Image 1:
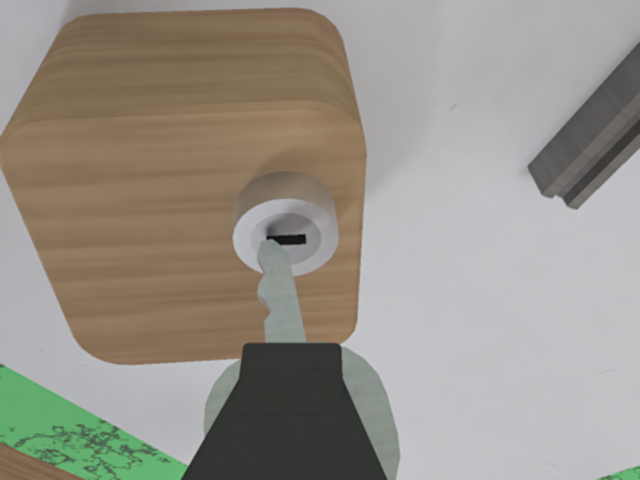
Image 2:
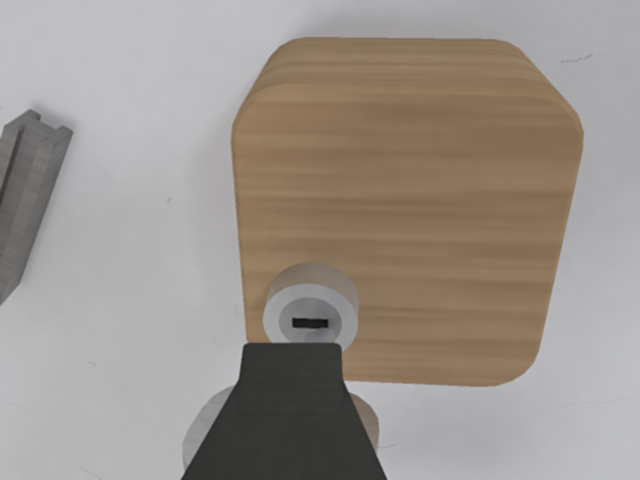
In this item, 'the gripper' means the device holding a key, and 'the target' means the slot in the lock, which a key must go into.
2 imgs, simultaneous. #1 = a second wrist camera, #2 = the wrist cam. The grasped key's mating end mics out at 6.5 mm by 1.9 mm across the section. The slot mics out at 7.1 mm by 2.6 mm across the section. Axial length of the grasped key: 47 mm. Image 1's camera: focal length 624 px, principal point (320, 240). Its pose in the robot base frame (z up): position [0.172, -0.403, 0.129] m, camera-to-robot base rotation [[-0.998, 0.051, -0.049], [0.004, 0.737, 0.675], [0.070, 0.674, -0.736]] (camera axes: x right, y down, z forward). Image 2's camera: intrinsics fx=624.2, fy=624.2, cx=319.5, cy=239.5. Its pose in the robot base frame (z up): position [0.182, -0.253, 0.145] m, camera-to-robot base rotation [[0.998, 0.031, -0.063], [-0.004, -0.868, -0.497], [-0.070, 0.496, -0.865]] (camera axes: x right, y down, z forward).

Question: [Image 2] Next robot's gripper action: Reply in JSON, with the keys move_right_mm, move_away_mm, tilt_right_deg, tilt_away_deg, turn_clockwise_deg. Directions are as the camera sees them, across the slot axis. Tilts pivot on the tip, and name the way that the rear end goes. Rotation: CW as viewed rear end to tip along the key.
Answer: {"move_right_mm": -3.4, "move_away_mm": -0.5, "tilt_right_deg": 8, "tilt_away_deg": 11, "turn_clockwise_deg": 0}
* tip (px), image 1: (267, 243)
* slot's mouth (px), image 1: (286, 240)
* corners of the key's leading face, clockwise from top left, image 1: (261, 240), (272, 239), (272, 245), (261, 247)
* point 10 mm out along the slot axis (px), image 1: (288, 280)
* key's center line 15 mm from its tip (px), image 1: (280, 318)
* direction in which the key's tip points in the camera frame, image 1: [-0.19, -0.79, 0.58]
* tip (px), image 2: (326, 332)
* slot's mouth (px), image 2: (310, 323)
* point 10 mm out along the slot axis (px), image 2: (305, 356)
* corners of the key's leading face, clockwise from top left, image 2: (322, 327), (331, 328), (331, 337), (321, 336)
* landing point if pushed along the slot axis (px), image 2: (327, 327)
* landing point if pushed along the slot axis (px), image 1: (266, 237)
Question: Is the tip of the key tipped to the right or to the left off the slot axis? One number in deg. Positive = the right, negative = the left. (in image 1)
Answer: -7
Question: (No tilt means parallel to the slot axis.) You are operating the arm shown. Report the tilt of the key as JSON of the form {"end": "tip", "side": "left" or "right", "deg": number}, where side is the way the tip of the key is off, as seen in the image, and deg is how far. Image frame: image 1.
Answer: {"end": "tip", "side": "left", "deg": 7}
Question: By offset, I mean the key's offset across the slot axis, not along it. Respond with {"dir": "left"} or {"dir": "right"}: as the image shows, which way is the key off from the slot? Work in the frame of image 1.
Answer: {"dir": "left"}
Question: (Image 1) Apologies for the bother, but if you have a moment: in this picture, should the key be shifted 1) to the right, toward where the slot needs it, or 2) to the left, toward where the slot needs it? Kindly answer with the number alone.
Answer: 1
